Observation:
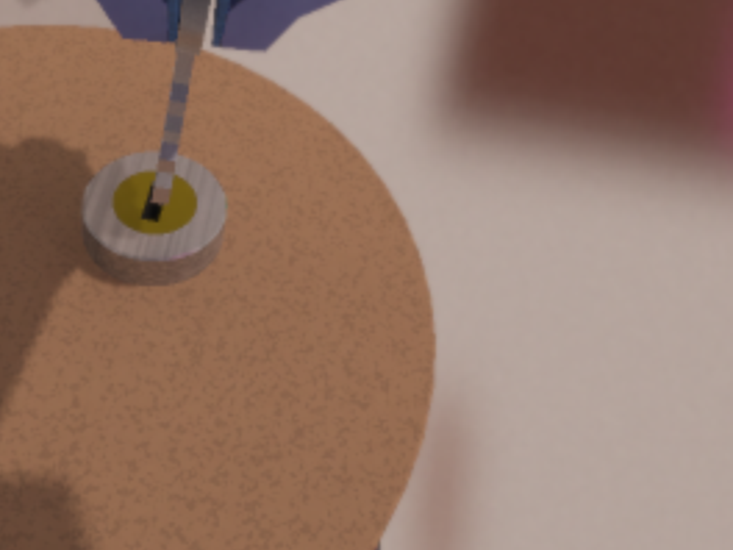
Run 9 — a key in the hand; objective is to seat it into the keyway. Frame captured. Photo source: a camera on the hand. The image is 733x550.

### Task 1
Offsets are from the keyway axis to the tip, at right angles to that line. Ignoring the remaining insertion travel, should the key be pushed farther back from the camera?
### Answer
Yes.

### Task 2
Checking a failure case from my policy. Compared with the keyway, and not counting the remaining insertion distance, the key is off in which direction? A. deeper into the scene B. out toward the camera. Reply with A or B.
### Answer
B

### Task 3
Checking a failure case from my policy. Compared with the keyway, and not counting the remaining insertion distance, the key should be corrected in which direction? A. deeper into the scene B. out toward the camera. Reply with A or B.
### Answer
A

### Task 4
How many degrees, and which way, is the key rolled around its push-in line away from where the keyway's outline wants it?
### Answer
8° counterclockwise.

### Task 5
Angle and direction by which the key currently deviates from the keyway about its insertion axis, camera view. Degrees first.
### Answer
8° counterclockwise

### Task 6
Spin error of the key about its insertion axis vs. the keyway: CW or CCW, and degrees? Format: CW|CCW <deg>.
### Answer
CCW 8

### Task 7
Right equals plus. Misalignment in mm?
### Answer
0.8 mm

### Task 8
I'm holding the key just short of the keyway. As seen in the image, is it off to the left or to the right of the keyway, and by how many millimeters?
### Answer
To the right, 0.8 mm

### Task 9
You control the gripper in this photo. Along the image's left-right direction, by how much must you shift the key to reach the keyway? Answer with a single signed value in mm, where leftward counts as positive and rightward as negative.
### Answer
+0.8 mm

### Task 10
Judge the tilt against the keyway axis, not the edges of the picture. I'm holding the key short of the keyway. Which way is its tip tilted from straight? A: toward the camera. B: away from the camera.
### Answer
A

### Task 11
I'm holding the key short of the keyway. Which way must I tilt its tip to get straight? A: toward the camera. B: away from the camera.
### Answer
B

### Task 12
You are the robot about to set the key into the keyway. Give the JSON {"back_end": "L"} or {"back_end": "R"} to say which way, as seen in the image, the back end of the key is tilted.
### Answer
{"back_end": "R"}

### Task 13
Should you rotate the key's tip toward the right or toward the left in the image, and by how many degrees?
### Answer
Toward the right, 6°

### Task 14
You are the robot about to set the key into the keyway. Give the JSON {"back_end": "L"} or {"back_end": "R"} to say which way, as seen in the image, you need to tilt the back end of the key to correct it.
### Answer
{"back_end": "L"}
